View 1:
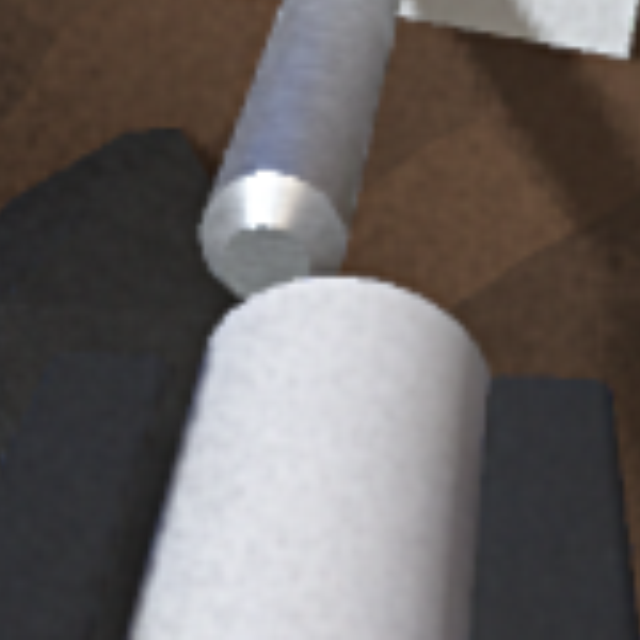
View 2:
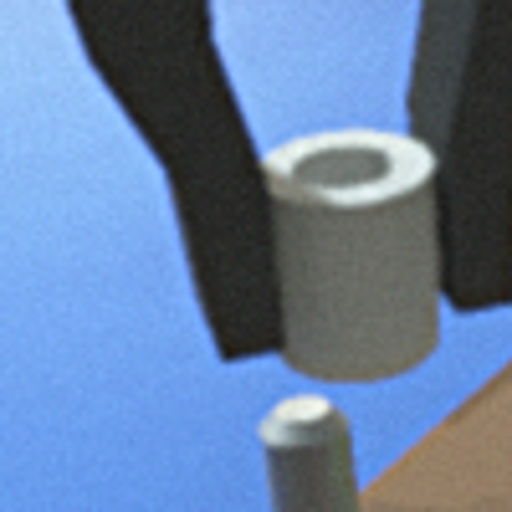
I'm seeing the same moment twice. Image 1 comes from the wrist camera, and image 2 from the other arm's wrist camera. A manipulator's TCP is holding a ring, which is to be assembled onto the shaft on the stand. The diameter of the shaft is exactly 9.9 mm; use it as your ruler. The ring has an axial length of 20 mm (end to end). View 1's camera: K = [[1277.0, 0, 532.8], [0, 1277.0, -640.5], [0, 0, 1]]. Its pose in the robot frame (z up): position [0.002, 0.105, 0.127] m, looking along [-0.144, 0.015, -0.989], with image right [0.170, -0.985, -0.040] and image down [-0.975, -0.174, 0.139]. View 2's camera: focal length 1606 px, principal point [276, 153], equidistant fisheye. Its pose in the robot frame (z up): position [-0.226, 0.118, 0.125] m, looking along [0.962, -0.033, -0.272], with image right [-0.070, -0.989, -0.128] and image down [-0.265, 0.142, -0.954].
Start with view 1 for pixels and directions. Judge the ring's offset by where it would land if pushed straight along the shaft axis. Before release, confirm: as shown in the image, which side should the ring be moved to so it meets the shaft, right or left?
Left

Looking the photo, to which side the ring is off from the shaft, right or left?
Right

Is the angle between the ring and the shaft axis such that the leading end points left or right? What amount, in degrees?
left, 2°

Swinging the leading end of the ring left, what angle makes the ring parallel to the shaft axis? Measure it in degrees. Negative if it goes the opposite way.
-2

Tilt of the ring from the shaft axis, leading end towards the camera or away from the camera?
towards

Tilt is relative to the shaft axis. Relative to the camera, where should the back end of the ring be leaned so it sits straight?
Toward the camera
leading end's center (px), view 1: [347, 383]
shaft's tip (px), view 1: [265, 264]
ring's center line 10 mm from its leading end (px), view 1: [313, 581]
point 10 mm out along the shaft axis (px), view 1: [222, 410]
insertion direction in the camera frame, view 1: [0.04, -0.14, 0.99]
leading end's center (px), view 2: [358, 342]
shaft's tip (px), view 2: [302, 408]
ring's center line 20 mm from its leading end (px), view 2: [344, 168]
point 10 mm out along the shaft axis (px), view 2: [290, 322]
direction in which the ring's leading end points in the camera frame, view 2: [0.09, 0.91, 0.40]
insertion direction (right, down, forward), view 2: [0.13, 0.95, 0.27]
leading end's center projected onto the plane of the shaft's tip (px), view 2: [365, 400]
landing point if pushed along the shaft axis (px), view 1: [366, 286]
